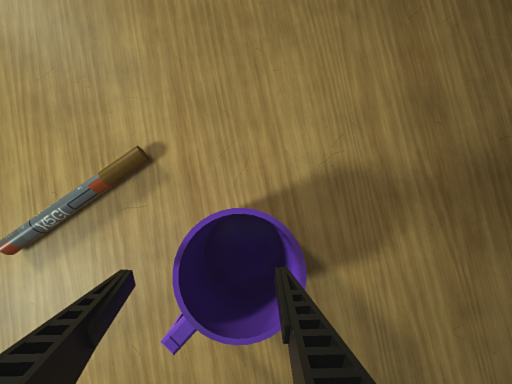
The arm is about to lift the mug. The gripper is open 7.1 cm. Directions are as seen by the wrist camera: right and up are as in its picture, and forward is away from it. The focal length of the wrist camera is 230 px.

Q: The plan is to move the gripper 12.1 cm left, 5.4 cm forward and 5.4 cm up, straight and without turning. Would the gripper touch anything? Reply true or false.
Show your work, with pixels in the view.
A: Path of the gripper's tip: (205, 276) to (58, 176)
Height above the table: 9.3 cm to 4.0 cm
After 4.9 cm, a finger hits the mug at (202, 227).
Answer: true
